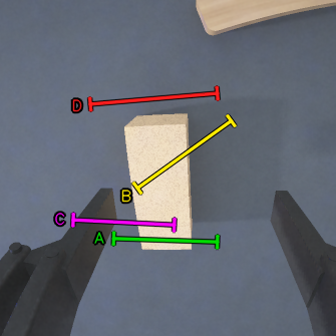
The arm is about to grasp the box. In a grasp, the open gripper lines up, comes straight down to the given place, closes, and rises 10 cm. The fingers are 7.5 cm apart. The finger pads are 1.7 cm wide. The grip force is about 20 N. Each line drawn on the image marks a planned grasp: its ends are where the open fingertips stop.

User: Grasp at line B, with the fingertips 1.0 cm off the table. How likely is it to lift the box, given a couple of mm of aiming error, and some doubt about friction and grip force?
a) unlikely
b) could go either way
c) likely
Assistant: a
